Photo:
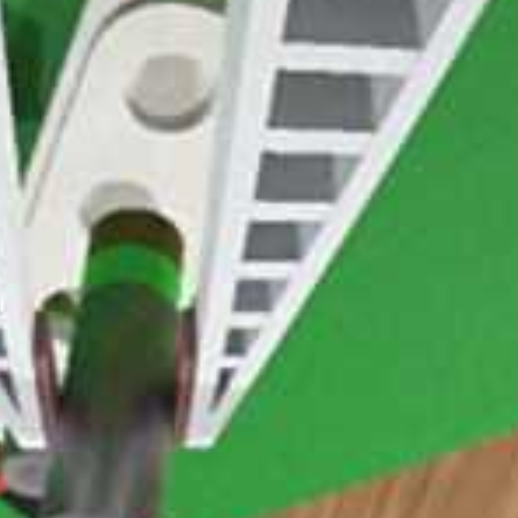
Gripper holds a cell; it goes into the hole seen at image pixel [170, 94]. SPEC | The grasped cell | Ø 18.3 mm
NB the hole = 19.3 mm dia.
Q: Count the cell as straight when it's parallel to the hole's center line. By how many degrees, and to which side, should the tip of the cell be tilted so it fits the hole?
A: 6.8° to the left

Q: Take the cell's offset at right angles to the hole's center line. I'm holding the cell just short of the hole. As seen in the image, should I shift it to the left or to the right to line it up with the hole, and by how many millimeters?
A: To the right, 8.9 mm

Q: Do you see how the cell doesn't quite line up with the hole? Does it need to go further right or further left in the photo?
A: It needs to go further right.

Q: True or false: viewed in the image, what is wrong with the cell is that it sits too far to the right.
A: False

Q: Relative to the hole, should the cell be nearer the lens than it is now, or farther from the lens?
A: Nearer

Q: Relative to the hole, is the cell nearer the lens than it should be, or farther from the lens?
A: Farther

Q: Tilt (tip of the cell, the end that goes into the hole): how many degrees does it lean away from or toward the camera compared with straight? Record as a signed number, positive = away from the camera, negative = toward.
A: -5.8°
